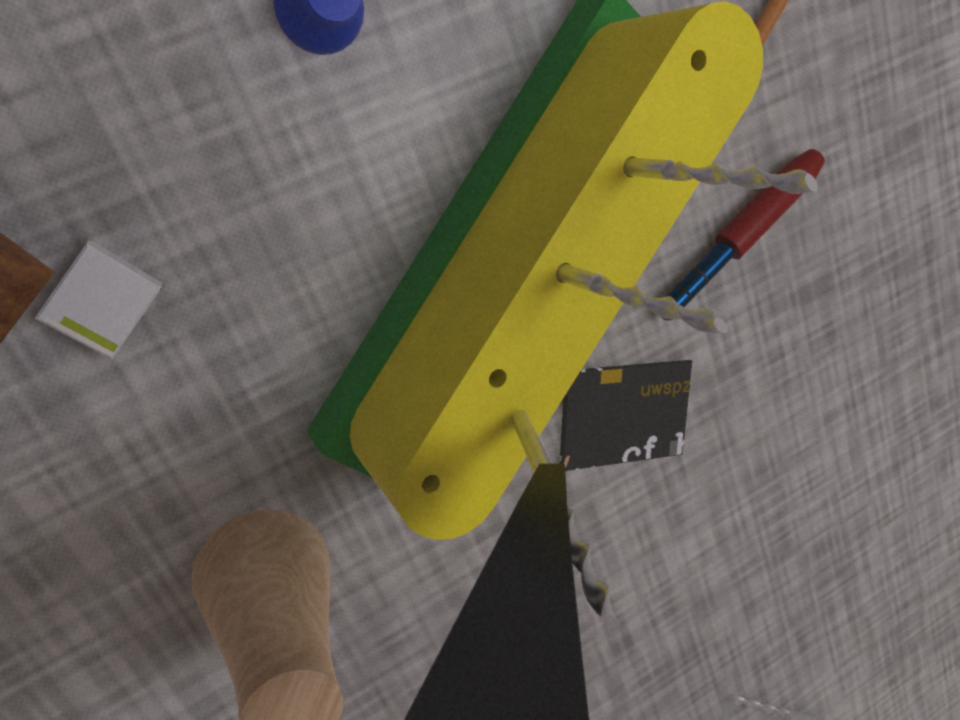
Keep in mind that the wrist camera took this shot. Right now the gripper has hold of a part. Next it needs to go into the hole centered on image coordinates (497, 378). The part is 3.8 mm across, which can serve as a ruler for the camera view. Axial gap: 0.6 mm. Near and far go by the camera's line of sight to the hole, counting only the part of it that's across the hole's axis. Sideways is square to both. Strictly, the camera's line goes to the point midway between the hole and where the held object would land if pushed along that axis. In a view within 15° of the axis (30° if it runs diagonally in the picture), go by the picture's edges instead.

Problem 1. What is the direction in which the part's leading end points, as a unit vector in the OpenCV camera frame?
[-0.16, -0.40, 0.90]
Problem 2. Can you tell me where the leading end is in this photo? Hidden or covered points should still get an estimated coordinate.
(519, 416)
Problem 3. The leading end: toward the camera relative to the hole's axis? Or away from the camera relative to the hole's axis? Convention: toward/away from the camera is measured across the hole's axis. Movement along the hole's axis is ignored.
Away
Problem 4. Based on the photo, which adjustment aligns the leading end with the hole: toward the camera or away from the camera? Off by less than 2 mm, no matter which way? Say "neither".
Toward
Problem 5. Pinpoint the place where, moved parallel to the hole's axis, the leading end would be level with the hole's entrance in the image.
(518, 415)
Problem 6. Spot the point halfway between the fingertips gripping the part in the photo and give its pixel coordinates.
(555, 489)
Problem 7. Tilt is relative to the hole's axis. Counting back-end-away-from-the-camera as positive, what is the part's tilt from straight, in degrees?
-9 degrees
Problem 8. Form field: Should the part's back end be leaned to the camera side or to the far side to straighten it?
The back end should be leaned 9° to the far side.
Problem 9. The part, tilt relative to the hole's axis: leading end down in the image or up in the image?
Up
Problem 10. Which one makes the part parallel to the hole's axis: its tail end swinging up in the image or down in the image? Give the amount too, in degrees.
Up, 15 deg
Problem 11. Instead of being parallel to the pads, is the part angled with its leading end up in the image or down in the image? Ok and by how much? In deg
0 deg
